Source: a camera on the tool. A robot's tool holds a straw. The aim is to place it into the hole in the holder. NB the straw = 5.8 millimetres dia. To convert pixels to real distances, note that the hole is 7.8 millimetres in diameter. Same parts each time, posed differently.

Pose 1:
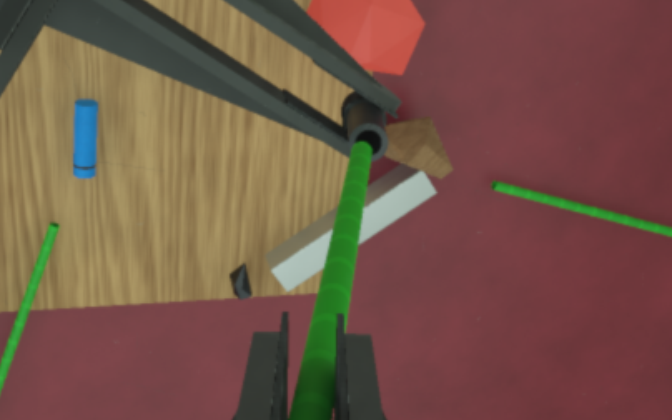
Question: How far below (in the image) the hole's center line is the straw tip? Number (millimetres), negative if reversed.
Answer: -0.4
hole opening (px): (368, 142)

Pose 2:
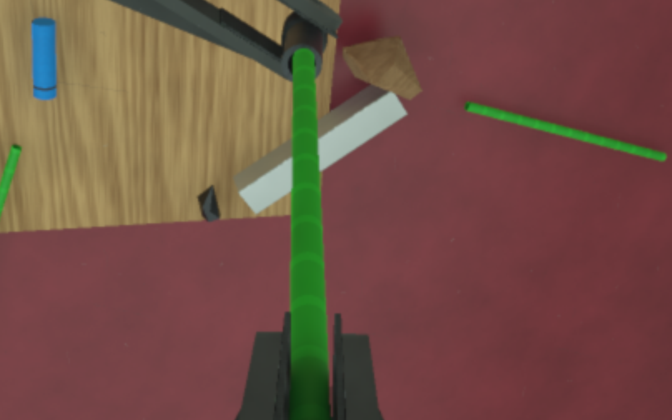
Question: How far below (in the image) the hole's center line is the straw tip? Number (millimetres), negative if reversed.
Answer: -3.7
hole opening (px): (301, 64)

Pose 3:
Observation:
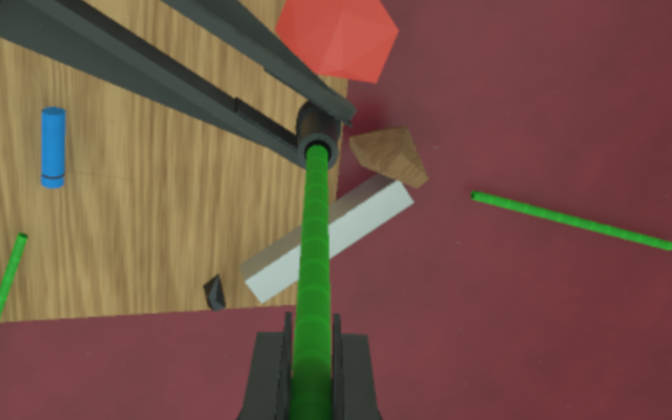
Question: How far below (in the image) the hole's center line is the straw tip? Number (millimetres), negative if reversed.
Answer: +0.4
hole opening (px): (317, 153)

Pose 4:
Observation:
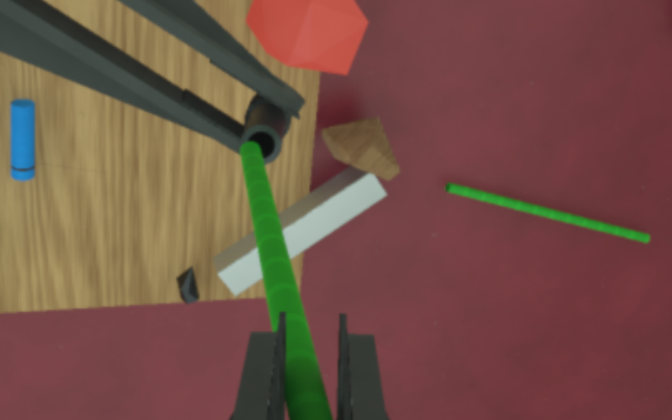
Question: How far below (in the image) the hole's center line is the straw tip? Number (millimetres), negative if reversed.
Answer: +1.6
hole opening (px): (261, 145)

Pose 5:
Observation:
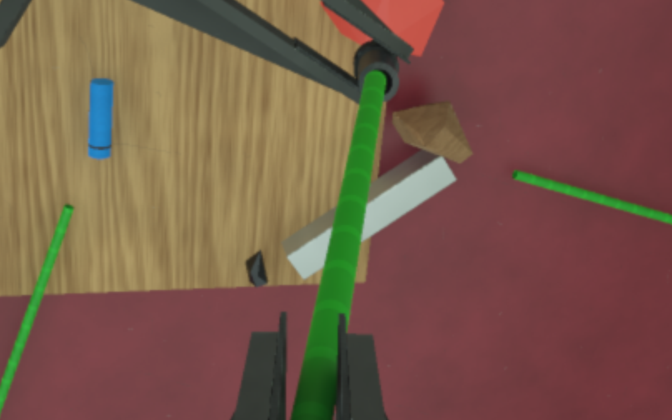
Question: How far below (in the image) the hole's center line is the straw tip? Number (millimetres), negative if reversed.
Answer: -2.1
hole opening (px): (378, 82)

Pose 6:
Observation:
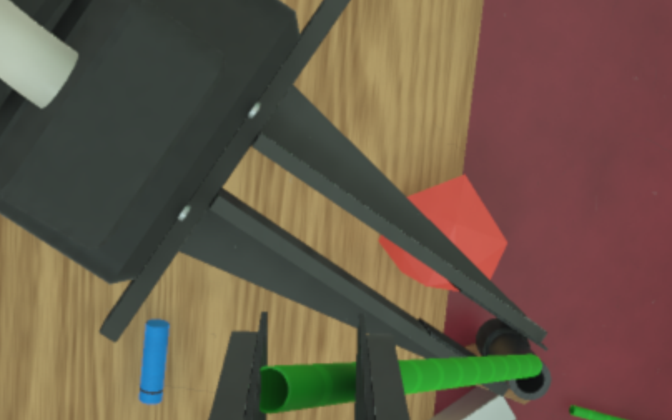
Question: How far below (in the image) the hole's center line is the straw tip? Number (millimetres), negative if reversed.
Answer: -4.2
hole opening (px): (529, 379)

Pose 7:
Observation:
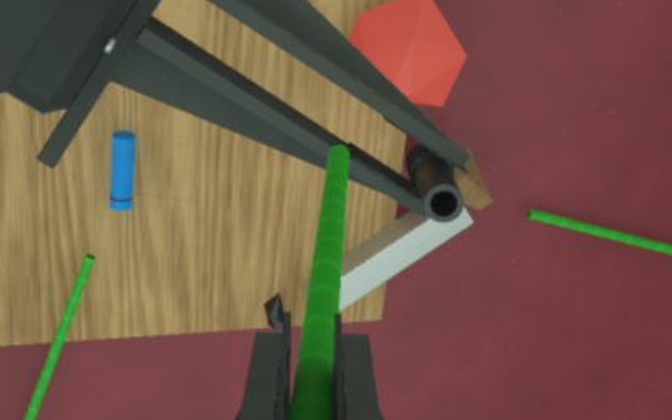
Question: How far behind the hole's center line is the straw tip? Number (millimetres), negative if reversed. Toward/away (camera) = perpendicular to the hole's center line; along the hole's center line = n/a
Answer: -22.0
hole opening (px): (443, 203)

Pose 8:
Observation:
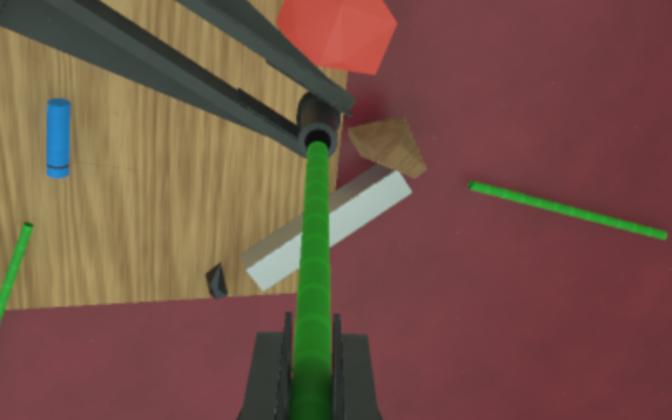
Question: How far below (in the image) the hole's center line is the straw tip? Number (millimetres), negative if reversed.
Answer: 0.0
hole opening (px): (317, 142)
